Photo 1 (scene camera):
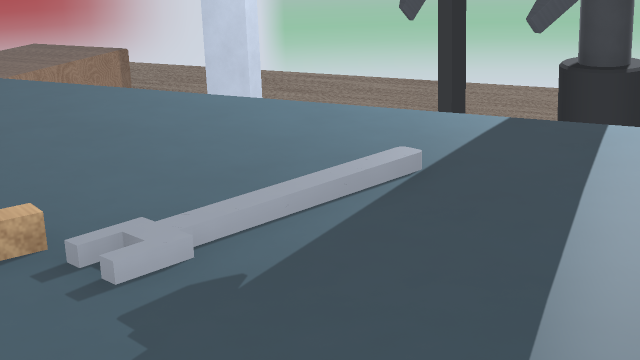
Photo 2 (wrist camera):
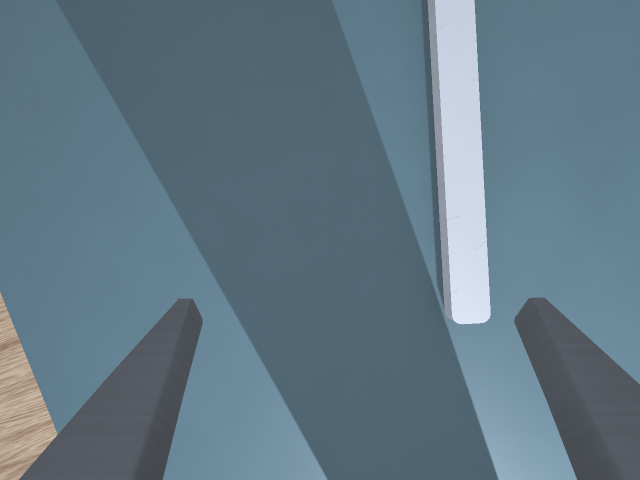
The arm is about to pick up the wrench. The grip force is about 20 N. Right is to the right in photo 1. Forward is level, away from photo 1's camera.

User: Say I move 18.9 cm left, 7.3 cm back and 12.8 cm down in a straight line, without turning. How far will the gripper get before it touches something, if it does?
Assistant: About 21.3 cm
